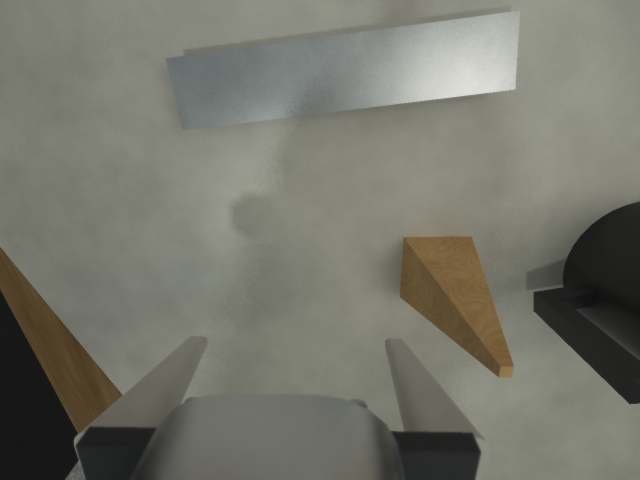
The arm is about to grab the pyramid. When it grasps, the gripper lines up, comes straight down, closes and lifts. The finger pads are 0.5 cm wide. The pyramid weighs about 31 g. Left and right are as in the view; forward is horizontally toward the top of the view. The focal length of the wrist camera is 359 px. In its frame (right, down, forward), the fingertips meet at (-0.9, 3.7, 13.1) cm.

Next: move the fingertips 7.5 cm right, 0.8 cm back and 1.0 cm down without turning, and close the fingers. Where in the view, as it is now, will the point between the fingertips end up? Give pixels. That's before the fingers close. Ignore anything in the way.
(488, 346)

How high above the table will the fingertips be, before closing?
7.5 cm

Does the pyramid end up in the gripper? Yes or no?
Yes

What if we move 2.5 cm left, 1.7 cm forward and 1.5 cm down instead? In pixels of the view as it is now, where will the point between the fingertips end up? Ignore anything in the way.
(232, 282)

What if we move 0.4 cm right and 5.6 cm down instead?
(312, 275)

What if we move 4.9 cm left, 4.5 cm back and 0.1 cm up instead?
(177, 435)

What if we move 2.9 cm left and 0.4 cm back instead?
(218, 351)

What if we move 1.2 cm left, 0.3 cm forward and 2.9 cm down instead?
(274, 295)

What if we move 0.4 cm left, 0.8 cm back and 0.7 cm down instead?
(288, 349)

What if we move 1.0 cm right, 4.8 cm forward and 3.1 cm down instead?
(324, 194)

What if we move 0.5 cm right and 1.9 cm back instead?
(309, 383)
